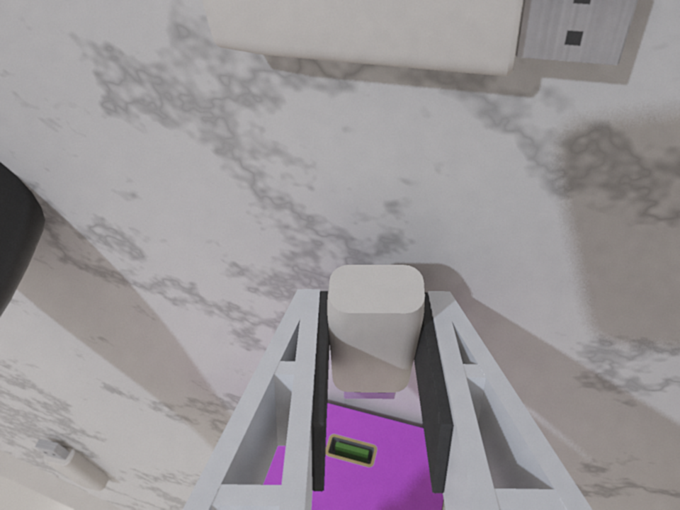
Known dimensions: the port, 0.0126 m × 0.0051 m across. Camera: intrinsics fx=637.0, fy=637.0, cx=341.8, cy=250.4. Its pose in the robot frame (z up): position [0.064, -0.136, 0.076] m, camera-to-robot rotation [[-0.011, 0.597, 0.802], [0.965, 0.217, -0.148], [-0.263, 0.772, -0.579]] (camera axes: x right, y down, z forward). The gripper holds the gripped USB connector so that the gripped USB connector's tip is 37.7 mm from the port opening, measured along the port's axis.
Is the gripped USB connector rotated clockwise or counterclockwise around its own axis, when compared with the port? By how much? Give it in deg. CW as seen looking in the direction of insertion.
15° counterclockwise

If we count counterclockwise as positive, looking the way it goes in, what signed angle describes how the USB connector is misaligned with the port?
15°

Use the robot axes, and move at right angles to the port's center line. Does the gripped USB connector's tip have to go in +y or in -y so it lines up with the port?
-y

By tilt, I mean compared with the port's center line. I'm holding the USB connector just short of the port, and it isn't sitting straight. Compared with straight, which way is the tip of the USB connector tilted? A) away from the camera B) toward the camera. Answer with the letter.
A

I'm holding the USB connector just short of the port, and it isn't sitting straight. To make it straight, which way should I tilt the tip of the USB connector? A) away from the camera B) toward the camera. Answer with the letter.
B

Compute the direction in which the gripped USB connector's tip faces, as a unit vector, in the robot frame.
[1.00, 0.00, -0.09]

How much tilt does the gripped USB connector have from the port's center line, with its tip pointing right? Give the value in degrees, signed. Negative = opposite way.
1

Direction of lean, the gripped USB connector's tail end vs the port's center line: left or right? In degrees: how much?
1° left

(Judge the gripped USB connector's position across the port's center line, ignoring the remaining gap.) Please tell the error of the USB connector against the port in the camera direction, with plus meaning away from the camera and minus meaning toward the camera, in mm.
+2 mm

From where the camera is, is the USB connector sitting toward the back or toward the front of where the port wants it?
back
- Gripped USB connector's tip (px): [369, 390]
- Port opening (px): [351, 450]
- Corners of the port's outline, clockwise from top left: [332, 436], [374, 447], [370, 465], [327, 453]
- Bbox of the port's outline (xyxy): [327, 436, 374, 465]
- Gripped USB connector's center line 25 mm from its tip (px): [372, 348]
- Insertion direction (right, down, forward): [-0.01, 0.60, 0.80]
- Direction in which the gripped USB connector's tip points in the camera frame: [0.01, 0.52, 0.85]
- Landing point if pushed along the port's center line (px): [363, 445]
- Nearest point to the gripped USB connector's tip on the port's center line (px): [354, 395]
